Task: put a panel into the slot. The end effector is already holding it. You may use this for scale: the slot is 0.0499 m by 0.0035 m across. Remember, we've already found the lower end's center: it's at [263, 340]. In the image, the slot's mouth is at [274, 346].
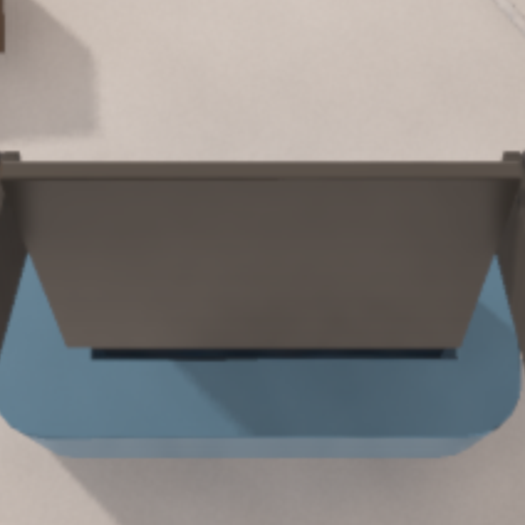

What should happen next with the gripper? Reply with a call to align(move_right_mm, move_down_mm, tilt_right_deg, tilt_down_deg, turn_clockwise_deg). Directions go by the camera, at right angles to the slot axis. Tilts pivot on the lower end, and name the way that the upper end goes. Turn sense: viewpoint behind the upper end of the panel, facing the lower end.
align(1.4, -2.2, 0, 11, 0)
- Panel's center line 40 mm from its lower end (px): [260, 184]
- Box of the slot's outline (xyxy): [90, 333, 457, 359]
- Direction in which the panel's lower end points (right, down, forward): [0.00, 0.45, 0.90]
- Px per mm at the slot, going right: 7.3

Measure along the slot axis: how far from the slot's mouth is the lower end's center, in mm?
Unclear when looking along the axis: roughly 0 to 19 mm. A look from the side would help.
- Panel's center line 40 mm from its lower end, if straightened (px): [261, 260]
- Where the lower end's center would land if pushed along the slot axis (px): [264, 362]
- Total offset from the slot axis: 2.6 mm
